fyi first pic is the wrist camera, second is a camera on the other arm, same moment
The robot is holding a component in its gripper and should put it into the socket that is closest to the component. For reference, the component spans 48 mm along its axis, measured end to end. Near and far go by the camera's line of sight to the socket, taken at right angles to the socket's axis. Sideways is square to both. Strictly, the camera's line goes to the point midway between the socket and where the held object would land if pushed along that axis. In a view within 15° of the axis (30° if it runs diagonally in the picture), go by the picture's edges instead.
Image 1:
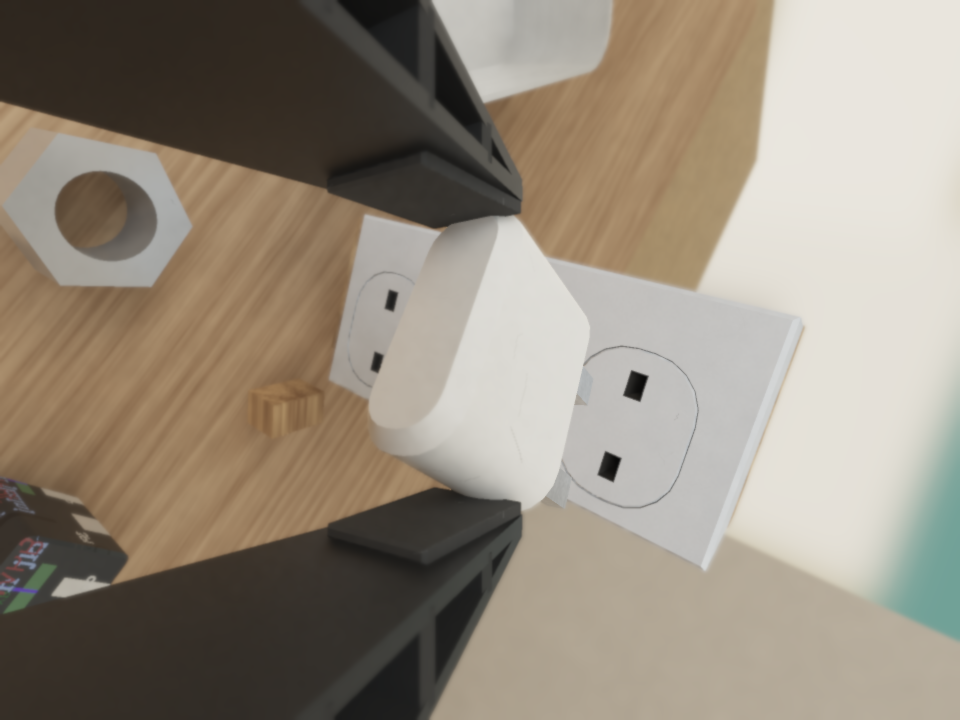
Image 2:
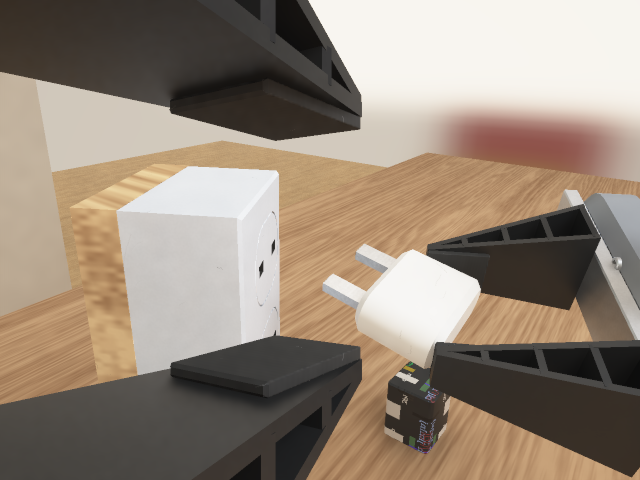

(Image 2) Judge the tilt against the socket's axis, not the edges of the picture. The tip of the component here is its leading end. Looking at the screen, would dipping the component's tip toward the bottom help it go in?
Yes
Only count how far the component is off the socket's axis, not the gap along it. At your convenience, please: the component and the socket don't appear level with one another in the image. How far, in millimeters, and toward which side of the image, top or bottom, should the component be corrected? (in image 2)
Toward the top, 1.2 mm
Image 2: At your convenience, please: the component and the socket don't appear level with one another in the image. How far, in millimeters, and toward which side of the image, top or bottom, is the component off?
Toward the bottom, 1.2 mm
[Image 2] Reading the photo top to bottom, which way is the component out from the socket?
Toward the bottom
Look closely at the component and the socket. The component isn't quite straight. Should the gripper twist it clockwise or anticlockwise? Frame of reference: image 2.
clockwise
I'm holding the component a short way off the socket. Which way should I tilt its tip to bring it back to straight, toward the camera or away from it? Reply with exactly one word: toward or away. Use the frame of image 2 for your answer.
toward
